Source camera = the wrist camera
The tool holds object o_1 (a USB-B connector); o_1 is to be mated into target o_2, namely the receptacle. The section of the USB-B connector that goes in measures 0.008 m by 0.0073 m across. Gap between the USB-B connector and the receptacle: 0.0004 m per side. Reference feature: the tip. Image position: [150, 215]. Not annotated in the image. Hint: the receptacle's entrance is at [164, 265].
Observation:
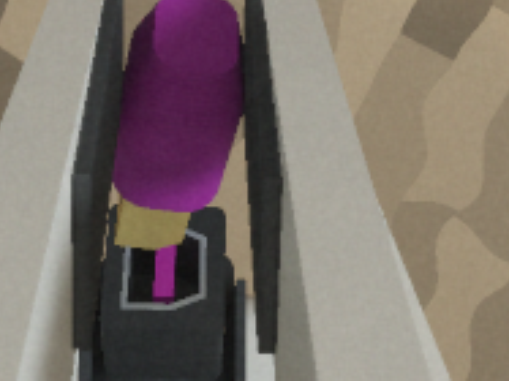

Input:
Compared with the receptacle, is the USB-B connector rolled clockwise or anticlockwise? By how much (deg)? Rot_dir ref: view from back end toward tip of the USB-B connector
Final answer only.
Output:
Clockwise, 1°

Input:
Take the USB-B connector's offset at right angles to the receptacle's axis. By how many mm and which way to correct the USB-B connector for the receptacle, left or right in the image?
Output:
1.5 mm right

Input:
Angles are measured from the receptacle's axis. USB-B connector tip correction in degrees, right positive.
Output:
9

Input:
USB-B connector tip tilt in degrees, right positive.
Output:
-9

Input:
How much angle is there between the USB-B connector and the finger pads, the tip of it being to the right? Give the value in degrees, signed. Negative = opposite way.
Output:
-8

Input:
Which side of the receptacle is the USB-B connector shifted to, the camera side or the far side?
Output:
The far side, 1.4 mm.

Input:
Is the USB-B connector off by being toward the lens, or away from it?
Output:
Away from the lens, 1.4 mm.

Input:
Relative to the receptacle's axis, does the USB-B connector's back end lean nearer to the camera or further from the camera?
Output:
Further

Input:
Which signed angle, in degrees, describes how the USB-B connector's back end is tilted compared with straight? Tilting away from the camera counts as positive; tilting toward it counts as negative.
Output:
+3°

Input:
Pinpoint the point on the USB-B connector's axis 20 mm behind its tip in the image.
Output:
[177, 108]

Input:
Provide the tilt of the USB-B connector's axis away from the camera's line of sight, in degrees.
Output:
31°

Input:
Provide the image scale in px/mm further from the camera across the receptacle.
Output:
8.6

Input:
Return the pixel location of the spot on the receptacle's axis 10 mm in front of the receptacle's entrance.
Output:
[164, 223]

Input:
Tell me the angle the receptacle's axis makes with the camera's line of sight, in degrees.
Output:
25°

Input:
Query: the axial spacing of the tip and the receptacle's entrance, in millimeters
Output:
8.9 mm

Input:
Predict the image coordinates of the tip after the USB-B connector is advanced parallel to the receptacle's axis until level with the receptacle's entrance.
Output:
[151, 253]

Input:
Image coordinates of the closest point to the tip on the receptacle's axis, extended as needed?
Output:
[164, 227]
